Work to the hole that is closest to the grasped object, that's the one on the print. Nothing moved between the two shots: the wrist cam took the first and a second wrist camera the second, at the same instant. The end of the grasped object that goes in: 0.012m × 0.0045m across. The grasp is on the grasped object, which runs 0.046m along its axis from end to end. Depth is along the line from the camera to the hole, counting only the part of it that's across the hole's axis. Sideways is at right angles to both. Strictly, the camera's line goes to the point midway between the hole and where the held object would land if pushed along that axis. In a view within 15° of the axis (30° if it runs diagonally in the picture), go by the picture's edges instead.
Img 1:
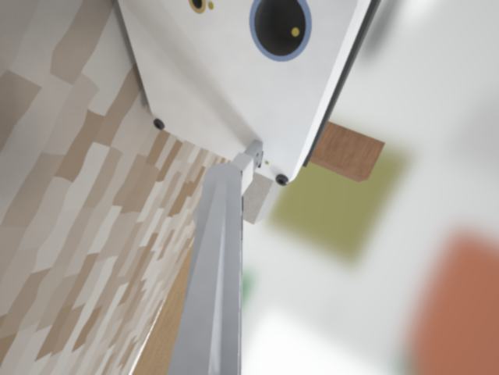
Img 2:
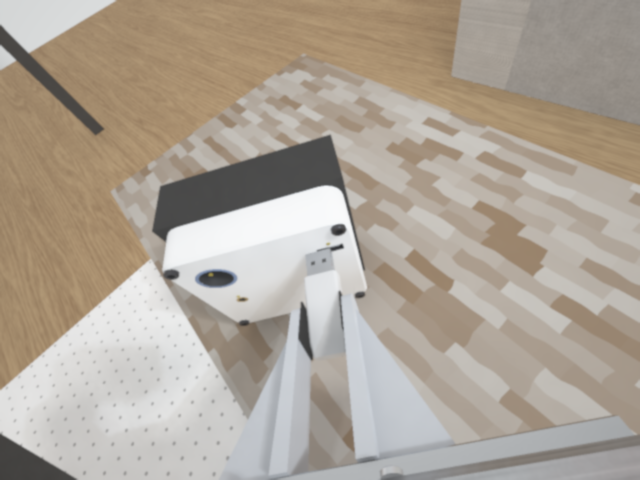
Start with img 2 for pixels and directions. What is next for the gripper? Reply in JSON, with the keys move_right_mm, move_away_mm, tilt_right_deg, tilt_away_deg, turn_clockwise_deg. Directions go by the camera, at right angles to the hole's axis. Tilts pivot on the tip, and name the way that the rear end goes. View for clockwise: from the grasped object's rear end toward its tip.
{"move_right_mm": 5.8, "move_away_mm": -0.7, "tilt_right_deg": 3, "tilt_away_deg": -1, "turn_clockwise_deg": 5}
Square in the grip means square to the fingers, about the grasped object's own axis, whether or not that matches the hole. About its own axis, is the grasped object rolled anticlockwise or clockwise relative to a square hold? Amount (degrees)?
0°
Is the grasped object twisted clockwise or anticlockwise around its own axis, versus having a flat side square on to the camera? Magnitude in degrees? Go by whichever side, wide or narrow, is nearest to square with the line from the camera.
Anticlockwise, 15°
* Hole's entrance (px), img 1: [257, 158]
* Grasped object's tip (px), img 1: [258, 150]
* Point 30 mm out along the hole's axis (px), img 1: [225, 203]
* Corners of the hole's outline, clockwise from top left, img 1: [254, 147], [263, 151], [260, 168], [251, 164]
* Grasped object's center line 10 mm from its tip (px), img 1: [248, 163]
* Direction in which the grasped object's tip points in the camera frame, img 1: [0.46, -0.67, 0.58]
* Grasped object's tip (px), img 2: [318, 253]
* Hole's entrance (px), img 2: [330, 249]
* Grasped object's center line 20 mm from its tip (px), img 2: [323, 293]
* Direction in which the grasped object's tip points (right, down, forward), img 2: [-0.11, -0.84, 0.54]
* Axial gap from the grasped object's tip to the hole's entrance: 0 mm
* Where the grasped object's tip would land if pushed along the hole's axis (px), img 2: [318, 252]
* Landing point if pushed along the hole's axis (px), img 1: [258, 149]
